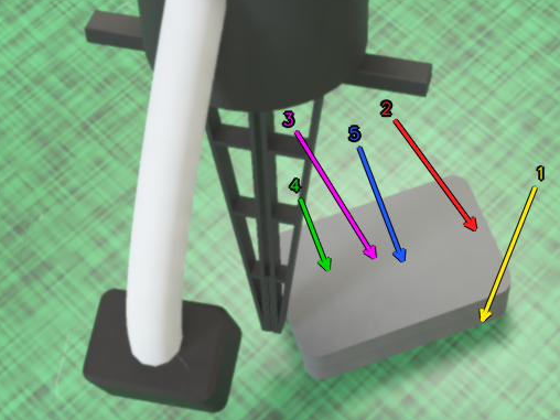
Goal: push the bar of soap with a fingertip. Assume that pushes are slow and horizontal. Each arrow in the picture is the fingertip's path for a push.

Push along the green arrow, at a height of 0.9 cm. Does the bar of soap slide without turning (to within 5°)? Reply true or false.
false
